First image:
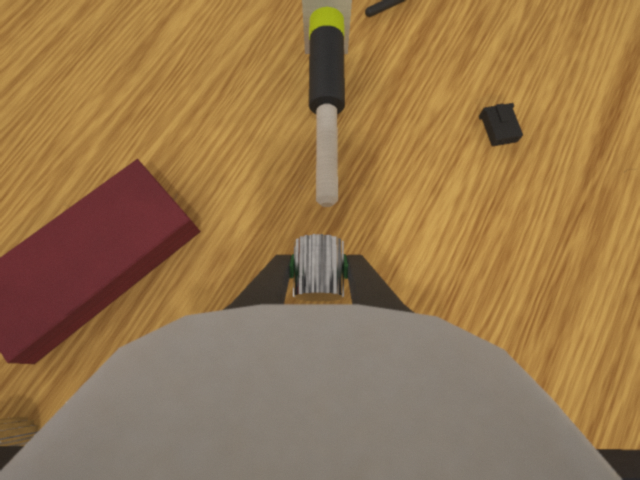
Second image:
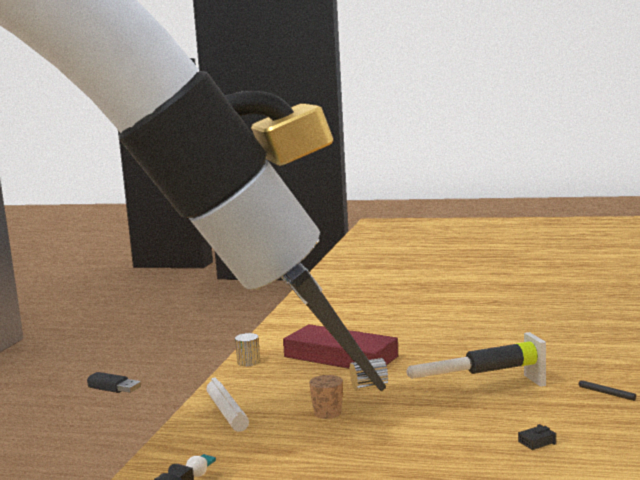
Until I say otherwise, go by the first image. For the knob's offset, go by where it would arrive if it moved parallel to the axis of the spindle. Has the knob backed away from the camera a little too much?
No
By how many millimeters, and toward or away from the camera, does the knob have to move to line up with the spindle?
2.1 mm away from the camera.
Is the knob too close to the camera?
Yes.
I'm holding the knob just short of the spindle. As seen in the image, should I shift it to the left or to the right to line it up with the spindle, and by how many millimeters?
To the right, 3.1 mm
